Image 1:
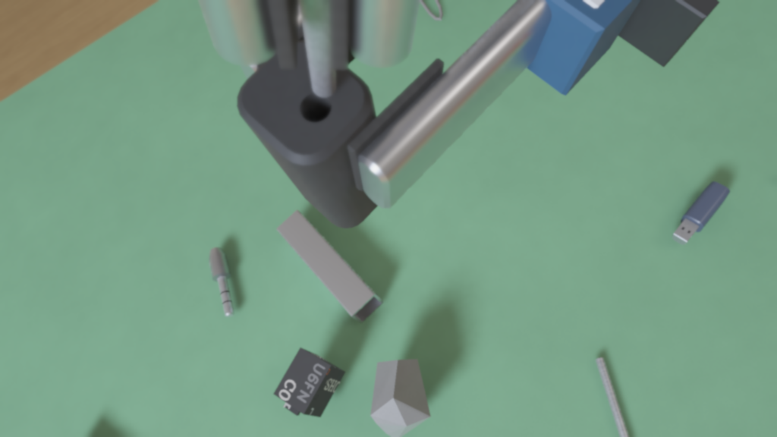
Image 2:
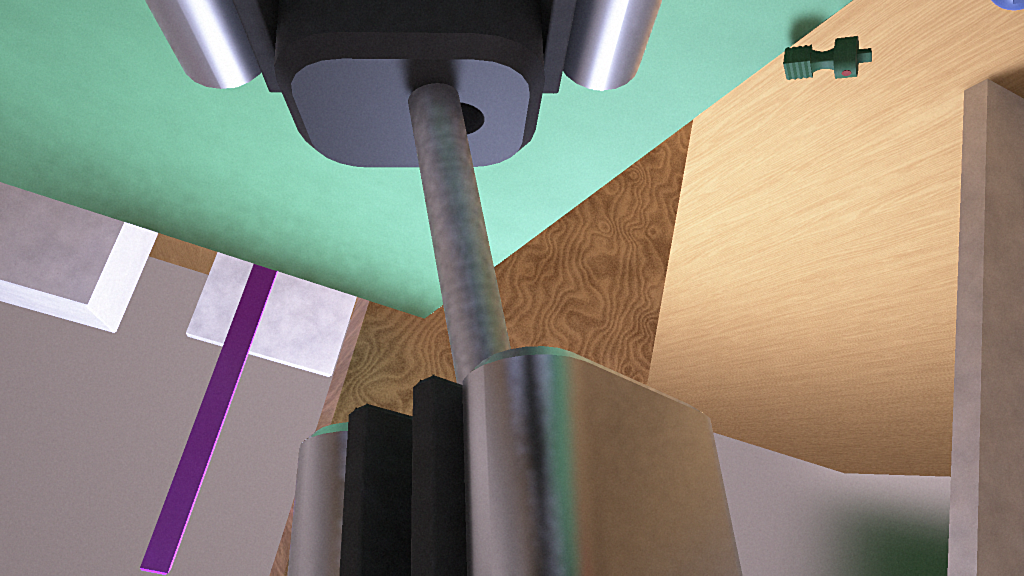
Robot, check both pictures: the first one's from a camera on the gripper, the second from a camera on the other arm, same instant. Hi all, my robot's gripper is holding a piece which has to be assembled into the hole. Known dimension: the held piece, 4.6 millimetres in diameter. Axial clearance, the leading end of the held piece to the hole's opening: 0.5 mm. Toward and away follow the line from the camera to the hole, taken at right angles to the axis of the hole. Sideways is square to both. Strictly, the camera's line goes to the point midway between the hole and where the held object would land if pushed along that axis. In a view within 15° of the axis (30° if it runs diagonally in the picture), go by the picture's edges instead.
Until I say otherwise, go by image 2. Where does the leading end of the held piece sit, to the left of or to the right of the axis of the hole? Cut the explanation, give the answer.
Left
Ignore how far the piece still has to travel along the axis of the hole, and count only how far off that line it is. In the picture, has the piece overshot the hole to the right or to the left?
It has overshot to the left.
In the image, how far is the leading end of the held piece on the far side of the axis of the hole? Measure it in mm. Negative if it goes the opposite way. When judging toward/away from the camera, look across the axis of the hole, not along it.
-4.2
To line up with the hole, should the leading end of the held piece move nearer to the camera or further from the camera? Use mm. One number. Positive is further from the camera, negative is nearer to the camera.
+4.2
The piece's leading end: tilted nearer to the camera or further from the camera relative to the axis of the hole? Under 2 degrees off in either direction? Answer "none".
Further
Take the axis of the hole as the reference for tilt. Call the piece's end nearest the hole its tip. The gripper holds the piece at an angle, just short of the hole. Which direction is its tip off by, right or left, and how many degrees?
Left, 9 degrees
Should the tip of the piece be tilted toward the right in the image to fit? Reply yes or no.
yes
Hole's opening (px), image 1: (315, 107)
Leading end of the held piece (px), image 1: (324, 86)
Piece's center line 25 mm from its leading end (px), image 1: (317, 15)
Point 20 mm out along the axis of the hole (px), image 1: (290, 50)
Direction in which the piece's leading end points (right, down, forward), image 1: [-0.08, 0.18, 0.98]
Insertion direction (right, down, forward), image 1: [0.07, 0.24, 0.97]
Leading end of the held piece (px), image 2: (433, 99)
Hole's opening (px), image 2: (452, 119)
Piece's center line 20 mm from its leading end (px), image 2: (472, 305)
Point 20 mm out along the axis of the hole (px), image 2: (455, 319)
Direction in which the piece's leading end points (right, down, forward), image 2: [-0.20, -0.92, 0.34]
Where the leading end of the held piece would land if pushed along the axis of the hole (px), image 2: (433, 94)
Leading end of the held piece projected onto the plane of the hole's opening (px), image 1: (324, 87)
